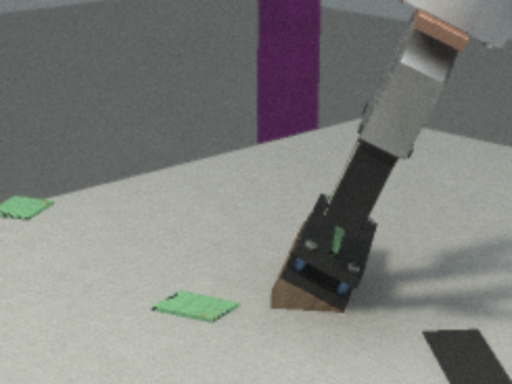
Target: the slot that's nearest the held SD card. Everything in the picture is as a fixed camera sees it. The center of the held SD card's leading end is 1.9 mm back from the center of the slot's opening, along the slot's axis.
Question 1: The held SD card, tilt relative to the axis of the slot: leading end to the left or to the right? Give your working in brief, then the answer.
Leading end at (337, 245)
10 mm back along its center line: (340, 226)
If it were straight, that would be at (347, 228)
The difference has a component of 6.9 px to the left
At about 2.15 px/mm, that's 6.9 / 2.15 = 3.2 mm
Its back end leans asin(3.2 / 10) = 19° that way, so its leading end points to the right
=> Right
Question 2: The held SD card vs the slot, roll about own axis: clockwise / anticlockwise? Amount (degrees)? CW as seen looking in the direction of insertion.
0°
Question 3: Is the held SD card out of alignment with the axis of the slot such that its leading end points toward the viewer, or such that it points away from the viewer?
Away
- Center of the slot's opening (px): (336, 248)
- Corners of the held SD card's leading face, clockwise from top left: (339, 234), (343, 235), (335, 256), (331, 256)
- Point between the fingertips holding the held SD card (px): (343, 217)
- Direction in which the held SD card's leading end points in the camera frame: [-0.16, 0.87, 0.47]
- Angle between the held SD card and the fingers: 21°
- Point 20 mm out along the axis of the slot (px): (356, 212)
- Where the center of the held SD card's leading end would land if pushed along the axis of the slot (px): (335, 248)
